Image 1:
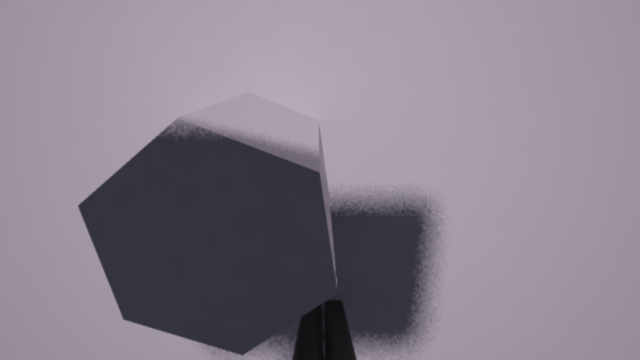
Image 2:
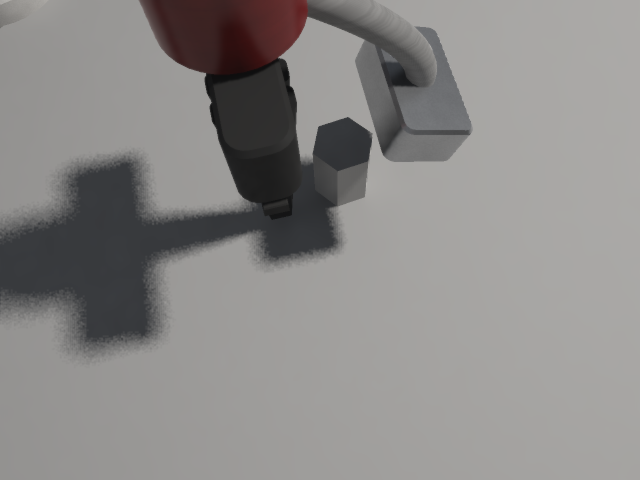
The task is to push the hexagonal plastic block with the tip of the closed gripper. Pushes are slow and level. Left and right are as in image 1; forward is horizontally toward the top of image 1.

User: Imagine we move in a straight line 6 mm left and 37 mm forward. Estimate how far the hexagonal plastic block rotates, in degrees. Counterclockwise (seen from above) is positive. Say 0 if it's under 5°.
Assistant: 15

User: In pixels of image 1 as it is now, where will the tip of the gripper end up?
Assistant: (300, 188)

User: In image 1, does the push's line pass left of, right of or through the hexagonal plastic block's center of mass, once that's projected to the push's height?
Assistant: Right of it

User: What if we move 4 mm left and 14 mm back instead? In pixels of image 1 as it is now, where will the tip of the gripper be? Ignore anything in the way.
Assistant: (310, 355)
